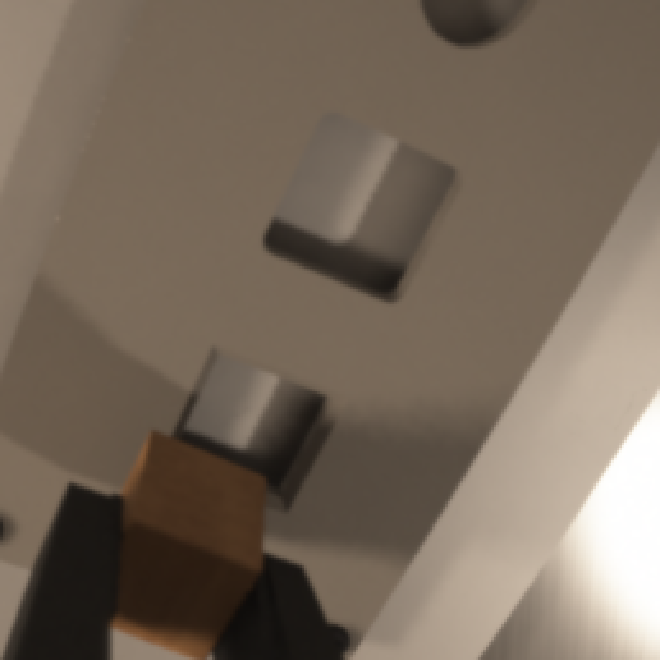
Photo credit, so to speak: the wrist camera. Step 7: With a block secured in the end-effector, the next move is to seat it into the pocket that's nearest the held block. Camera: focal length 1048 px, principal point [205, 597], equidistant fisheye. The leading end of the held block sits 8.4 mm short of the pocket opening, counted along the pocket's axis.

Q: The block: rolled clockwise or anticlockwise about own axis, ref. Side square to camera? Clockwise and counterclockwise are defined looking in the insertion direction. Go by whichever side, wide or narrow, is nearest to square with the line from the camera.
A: clockwise
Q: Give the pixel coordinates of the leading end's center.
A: [184, 499]
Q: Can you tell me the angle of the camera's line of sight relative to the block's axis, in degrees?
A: 33 degrees
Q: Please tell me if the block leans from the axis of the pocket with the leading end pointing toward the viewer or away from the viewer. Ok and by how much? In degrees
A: toward, 2 degrees
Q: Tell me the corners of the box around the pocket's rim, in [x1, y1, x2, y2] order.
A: [171, 358, 334, 502]
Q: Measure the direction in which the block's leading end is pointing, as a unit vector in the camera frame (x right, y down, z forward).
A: [0.07, -0.62, 0.78]
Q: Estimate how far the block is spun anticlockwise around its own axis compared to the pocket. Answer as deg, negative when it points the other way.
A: -1
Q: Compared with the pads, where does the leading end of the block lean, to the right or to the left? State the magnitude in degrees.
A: right, 5 degrees
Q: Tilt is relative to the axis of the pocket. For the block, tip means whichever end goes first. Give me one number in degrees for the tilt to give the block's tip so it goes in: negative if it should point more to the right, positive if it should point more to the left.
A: +6°
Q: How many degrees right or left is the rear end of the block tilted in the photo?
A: 6° left.
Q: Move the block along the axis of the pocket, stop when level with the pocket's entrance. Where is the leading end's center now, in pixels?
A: [184, 472]
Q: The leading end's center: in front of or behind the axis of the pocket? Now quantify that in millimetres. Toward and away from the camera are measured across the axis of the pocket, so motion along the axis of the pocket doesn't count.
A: behind, 6 mm
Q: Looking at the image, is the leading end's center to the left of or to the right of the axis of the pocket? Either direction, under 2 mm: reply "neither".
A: left
